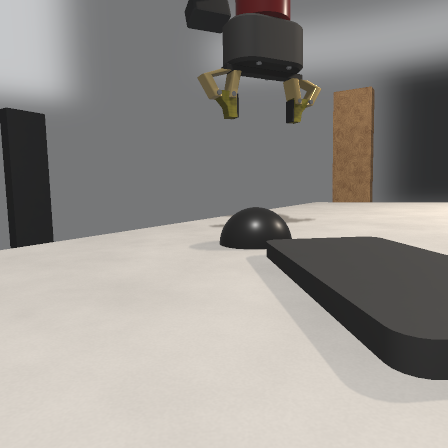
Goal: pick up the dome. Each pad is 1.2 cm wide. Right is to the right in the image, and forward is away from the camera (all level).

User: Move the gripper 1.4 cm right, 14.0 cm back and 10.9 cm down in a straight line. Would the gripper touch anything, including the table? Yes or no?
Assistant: Yes
